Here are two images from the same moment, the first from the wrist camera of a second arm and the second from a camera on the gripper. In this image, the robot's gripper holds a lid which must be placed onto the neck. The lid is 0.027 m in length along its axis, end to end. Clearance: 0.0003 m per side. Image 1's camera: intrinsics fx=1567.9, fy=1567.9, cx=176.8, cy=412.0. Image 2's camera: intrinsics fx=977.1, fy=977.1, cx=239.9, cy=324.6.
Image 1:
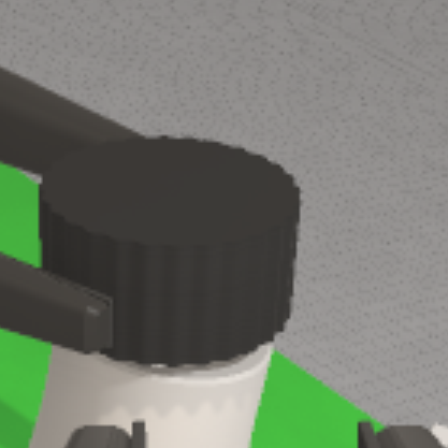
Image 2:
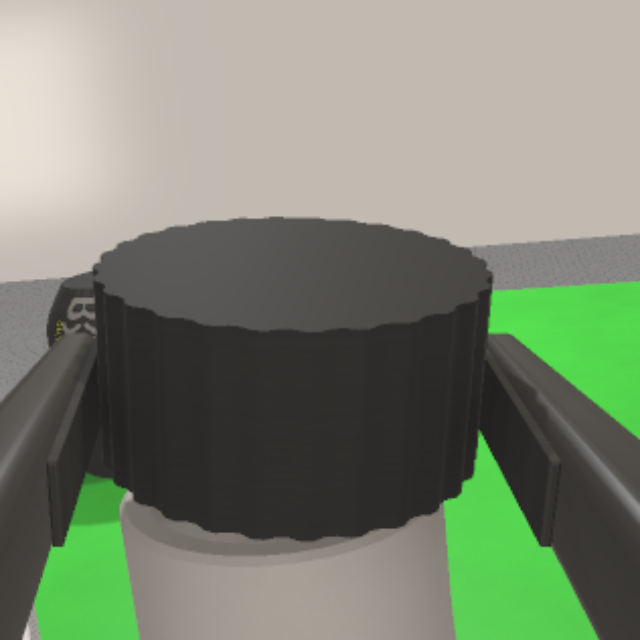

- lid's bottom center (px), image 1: (165, 302)
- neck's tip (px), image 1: (166, 324)
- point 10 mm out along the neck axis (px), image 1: (175, 284)
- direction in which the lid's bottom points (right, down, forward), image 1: [-0.04, 0.84, 0.54]
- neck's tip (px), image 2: (278, 480)
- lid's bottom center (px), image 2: (287, 440)
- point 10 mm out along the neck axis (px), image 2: (270, 418)
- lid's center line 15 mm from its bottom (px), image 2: (289, 346)
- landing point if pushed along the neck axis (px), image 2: (292, 479)
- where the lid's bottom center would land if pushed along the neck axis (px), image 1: (160, 327)
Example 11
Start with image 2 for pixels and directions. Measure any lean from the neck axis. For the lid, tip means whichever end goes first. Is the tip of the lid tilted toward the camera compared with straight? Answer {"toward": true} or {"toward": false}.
{"toward": false}
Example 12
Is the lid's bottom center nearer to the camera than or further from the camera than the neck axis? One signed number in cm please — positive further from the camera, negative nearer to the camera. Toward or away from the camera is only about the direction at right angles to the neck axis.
-0.01
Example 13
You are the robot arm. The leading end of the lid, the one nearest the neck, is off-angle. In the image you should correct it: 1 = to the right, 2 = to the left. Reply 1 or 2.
1
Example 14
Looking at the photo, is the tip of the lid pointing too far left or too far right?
It's pointing too far left.
